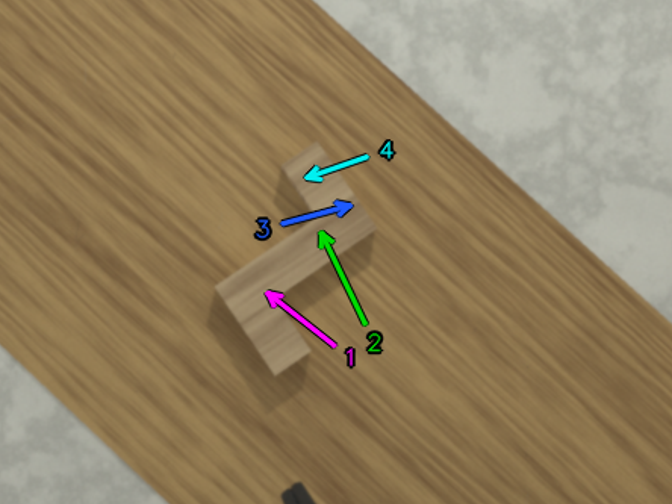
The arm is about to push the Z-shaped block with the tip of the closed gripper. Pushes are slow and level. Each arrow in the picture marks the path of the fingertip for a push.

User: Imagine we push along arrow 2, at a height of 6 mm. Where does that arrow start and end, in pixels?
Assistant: From (365, 323) to (321, 233)

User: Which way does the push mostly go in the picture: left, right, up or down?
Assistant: up

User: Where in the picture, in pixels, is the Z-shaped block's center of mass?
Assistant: (295, 257)

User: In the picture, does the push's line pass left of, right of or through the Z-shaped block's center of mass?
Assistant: Right of it

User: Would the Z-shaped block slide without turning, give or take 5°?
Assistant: No
